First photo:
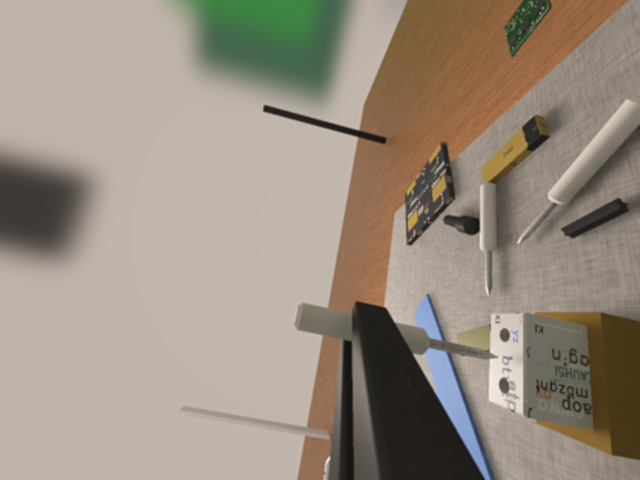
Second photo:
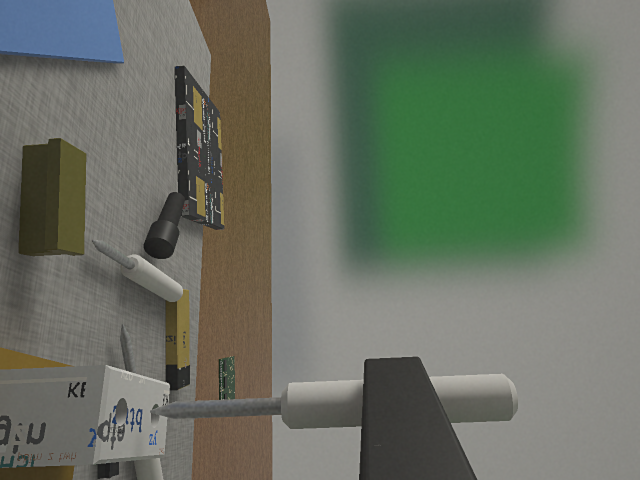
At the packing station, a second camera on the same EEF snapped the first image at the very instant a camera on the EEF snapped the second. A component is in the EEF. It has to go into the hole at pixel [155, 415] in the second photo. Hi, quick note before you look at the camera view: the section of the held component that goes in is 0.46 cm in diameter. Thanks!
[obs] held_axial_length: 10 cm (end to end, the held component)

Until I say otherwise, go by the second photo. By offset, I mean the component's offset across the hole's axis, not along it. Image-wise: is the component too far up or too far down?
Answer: Too far up
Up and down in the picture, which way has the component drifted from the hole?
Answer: Up
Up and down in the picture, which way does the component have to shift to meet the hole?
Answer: Down
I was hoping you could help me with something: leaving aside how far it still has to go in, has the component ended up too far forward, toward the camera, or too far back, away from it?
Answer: forward
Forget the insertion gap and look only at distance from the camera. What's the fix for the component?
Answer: Move it away from the camera.
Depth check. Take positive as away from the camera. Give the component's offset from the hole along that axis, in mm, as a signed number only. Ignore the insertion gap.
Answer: -10.9
